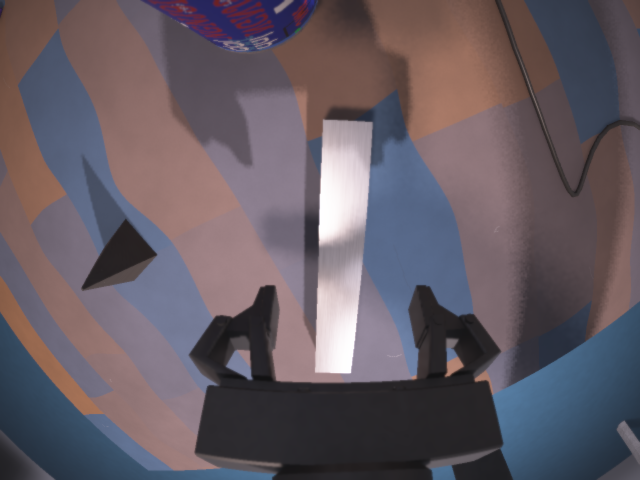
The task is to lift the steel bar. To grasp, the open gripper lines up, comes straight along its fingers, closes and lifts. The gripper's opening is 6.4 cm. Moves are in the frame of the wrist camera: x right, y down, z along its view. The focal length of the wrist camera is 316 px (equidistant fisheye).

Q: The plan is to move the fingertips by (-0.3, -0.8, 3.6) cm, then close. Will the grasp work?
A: Yes

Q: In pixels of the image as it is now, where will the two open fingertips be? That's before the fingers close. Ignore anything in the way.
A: (280, 273) and (389, 273)

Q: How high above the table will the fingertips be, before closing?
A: 1.8 cm

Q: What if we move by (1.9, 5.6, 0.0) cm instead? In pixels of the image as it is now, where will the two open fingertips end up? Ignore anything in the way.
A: (319, 403) and (439, 397)

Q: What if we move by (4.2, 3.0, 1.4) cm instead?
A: (362, 346) and (471, 340)

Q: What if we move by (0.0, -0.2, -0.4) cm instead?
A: (276, 295) and (414, 294)

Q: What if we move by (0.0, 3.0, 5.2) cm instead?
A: (289, 329) and (387, 329)

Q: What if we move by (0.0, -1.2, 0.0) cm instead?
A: (277, 272) and (412, 272)

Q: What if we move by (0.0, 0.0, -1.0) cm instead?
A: (275, 301) and (417, 301)

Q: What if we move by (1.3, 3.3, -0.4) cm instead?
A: (305, 366) and (434, 362)
